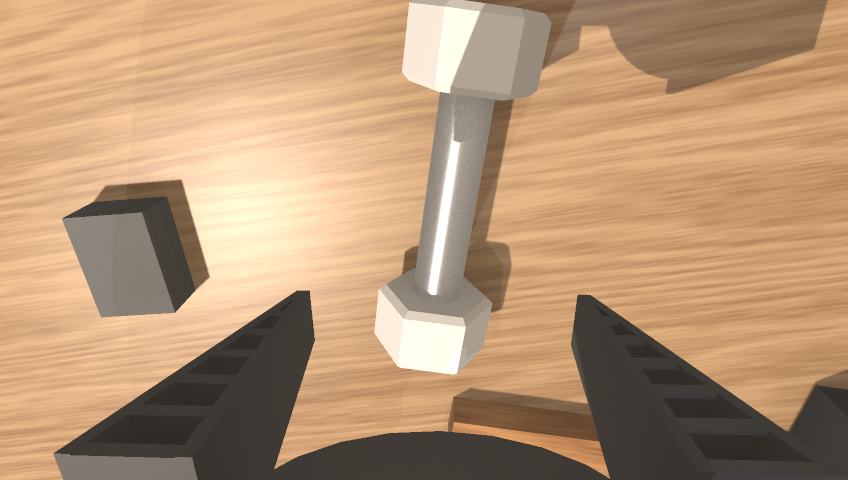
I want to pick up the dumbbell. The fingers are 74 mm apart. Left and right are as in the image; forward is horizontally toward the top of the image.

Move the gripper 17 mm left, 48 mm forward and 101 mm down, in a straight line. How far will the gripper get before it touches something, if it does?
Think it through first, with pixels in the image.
Path of the gripper's tip: (442, 318) to (404, 92)
Height above the table: 129 mm to 28 mm
After 94 mm, a finger hits the dumbbell at (503, 99).
Answer: About 94 mm

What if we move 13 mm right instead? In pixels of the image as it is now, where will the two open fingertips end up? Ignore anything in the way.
(356, 316) and (620, 321)

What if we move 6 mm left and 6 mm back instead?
(293, 334) and (549, 338)

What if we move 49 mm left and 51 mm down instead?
(217, 241) and (411, 243)
